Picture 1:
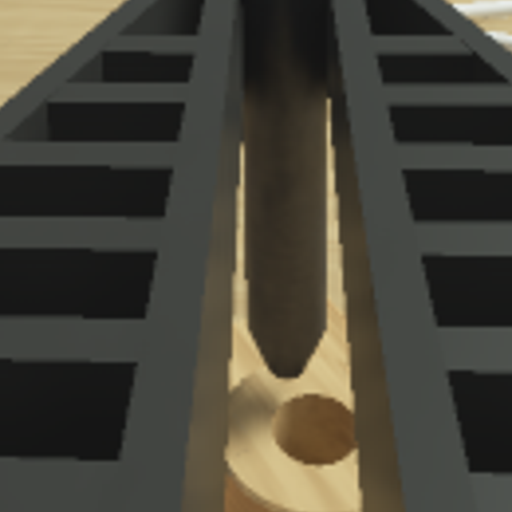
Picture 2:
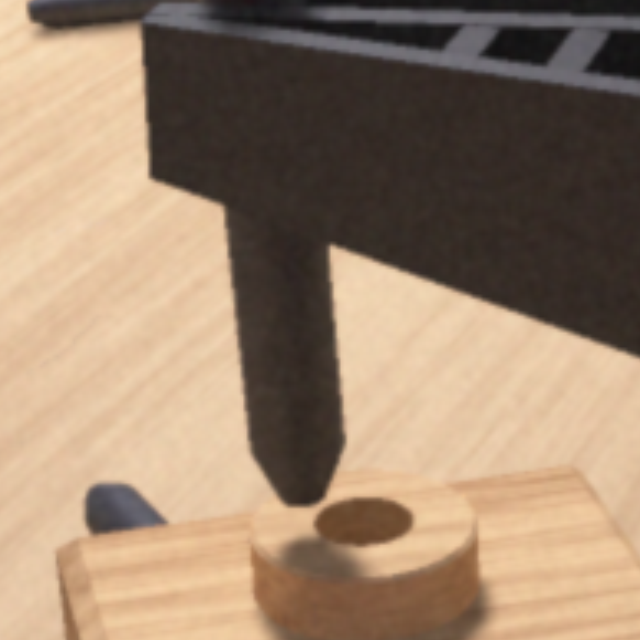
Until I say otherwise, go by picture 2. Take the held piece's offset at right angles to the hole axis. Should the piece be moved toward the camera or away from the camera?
away from the camera
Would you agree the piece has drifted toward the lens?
Yes
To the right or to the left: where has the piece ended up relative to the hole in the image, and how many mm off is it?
To the left, 4.7 mm
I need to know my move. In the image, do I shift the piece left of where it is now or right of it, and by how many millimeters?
Right of it, 4.7 mm
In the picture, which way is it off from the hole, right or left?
left
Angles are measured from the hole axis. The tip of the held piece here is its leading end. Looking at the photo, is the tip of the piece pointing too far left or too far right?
It's pointing too far right.
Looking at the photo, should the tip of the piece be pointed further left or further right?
It should be pointed further left.
